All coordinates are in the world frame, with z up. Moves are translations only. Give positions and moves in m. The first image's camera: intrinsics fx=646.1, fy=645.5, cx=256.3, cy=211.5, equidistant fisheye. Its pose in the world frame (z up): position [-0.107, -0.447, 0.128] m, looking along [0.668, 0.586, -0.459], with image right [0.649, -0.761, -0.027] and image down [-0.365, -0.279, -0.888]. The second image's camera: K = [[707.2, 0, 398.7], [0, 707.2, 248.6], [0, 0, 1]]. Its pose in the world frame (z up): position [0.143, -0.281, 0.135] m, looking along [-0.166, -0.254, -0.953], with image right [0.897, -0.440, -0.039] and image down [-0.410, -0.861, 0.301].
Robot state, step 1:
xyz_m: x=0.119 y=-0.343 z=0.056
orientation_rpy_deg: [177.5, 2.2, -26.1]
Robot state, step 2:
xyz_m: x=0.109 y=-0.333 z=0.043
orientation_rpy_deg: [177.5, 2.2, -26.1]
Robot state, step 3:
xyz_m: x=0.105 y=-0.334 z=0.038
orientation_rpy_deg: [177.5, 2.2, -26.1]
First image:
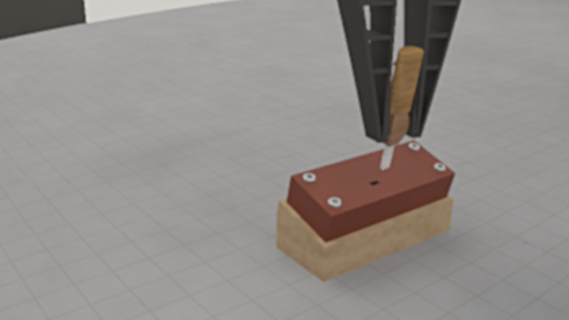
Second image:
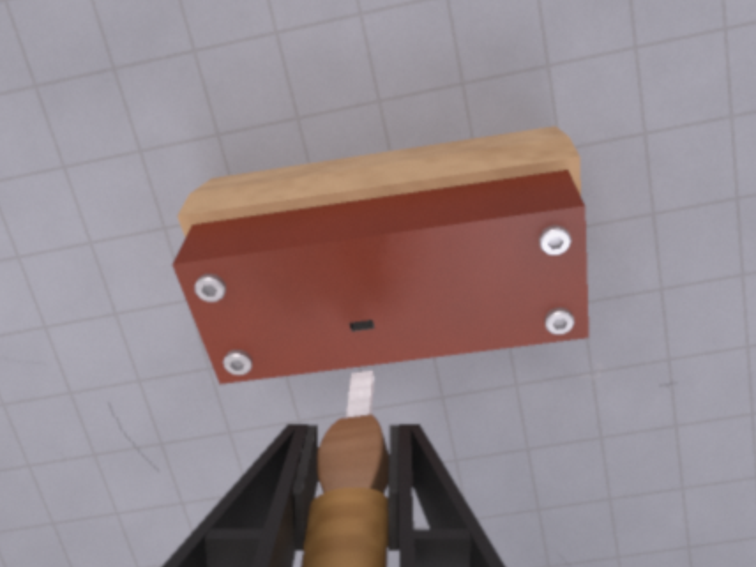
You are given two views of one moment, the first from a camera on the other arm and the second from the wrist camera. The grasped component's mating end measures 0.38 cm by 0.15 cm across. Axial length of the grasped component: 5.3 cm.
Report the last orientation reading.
[177.5, 2.2, -26.1]
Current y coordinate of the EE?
-0.334 m
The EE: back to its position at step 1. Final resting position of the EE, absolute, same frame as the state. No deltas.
x=0.119 y=-0.343 z=0.056
